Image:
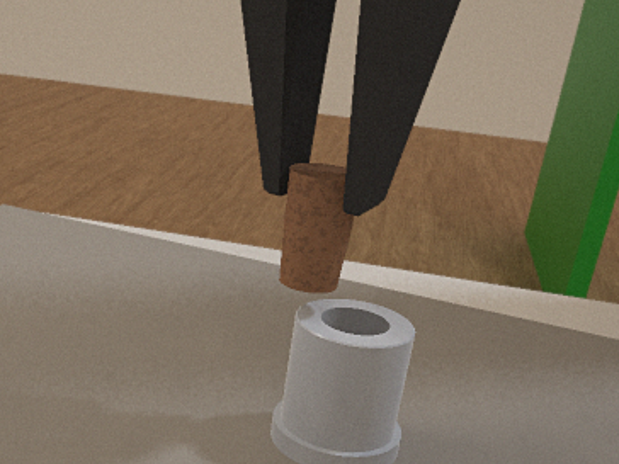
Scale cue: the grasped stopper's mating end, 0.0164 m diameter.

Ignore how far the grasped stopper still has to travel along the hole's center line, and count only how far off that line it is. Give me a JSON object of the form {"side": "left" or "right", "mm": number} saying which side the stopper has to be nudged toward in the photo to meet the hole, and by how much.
{"side": "right", "mm": 13.1}
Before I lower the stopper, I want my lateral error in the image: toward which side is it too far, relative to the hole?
The left.
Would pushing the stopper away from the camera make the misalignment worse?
Yes
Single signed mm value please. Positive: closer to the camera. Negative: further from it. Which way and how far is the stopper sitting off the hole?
-2.4
